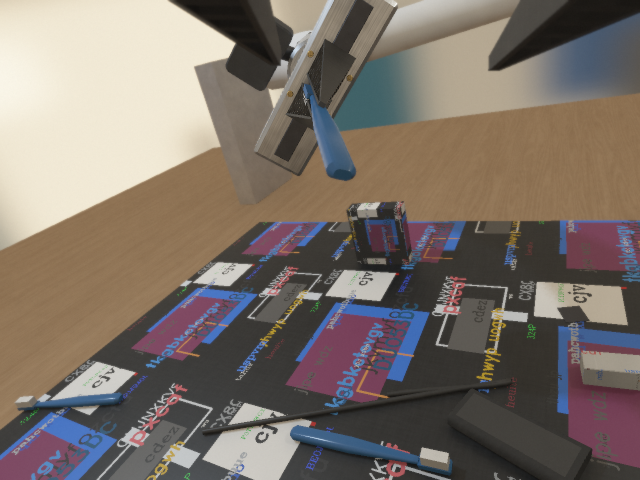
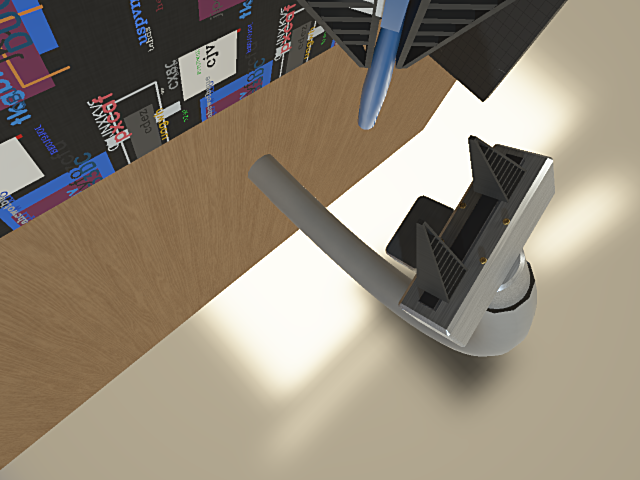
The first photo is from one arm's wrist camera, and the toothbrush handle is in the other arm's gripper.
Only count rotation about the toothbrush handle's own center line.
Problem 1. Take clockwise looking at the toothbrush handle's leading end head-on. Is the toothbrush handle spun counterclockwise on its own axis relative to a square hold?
Yes
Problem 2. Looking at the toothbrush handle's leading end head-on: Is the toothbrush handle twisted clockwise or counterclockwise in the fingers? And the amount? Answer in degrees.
15 deg counterclockwise
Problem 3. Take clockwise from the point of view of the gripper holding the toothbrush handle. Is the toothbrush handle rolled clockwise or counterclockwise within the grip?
Clockwise
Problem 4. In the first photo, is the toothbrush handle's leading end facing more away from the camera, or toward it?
Toward
